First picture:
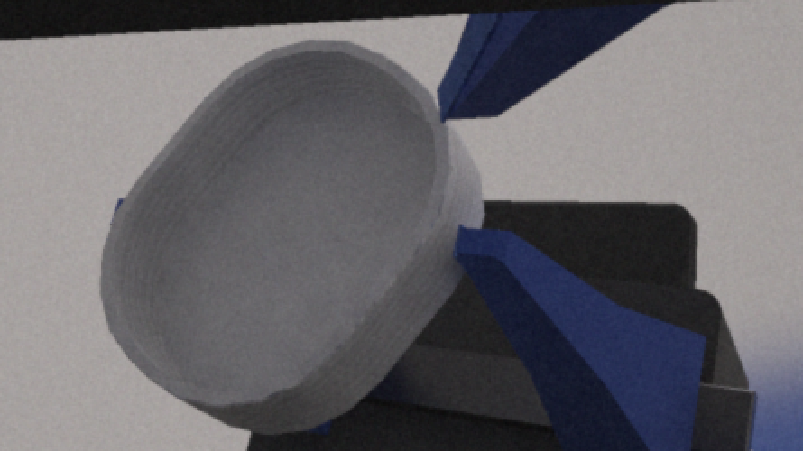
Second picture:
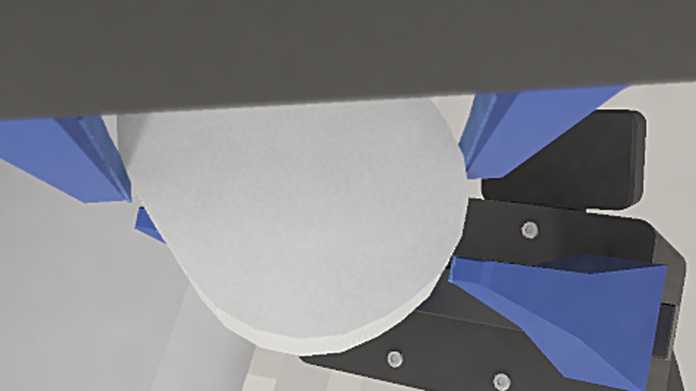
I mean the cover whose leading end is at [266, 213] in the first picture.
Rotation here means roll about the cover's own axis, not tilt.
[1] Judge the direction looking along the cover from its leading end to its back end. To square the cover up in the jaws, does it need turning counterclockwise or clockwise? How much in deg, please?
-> Counterclockwise, 28.7 degrees

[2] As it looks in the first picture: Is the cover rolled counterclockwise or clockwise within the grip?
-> Clockwise

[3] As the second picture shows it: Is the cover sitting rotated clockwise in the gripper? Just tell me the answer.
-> No
